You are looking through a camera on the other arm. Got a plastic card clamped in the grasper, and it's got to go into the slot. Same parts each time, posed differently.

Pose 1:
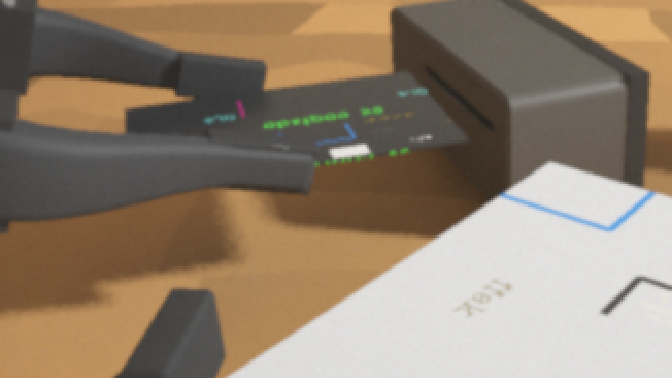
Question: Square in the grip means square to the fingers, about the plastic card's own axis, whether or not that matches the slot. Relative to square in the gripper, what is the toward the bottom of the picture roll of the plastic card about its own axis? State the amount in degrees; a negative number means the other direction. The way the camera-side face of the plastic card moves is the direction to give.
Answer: 0.0
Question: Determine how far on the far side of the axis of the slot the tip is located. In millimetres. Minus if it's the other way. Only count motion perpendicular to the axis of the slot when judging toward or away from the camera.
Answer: -25.4
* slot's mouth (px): (456, 97)
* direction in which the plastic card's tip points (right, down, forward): [0.92, -0.14, 0.37]

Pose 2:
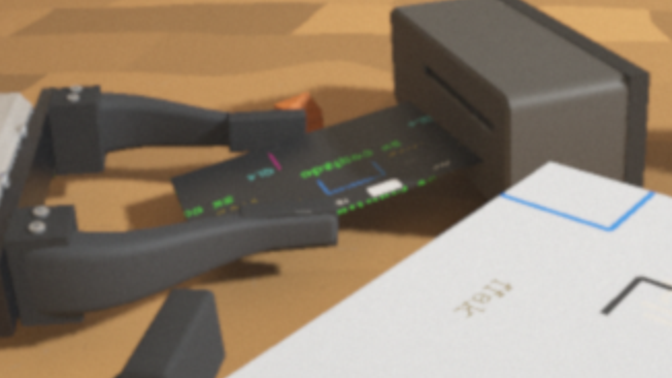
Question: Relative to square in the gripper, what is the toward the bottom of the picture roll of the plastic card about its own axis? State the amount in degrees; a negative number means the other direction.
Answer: 0.3
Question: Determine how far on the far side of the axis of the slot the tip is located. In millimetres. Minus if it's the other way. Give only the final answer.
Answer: 9.6
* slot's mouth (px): (456, 97)
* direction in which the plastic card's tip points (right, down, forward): [0.86, -0.30, 0.41]

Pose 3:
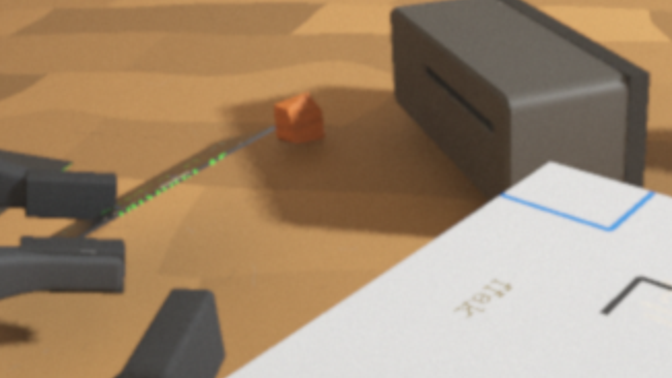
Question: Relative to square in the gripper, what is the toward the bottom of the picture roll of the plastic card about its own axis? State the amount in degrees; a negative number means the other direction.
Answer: -21.3
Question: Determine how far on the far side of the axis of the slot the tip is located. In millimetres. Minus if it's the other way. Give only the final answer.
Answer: 2.9
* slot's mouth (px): (456, 97)
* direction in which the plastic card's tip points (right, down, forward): [0.69, -0.45, 0.57]

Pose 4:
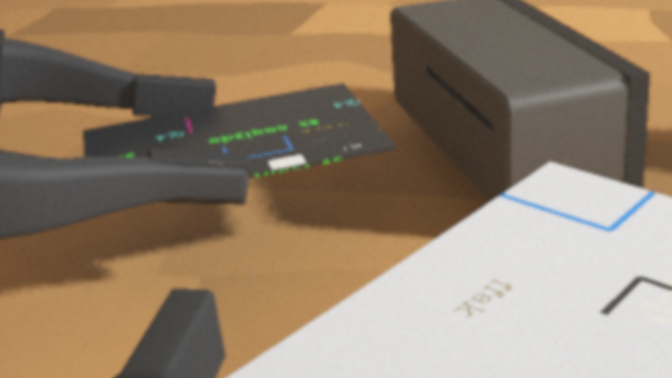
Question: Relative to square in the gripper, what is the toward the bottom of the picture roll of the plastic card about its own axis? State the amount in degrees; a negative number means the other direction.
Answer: 0.0
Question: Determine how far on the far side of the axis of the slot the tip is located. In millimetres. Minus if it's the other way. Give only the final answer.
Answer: 0.0
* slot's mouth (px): (456, 97)
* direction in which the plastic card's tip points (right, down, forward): [0.90, -0.18, 0.40]
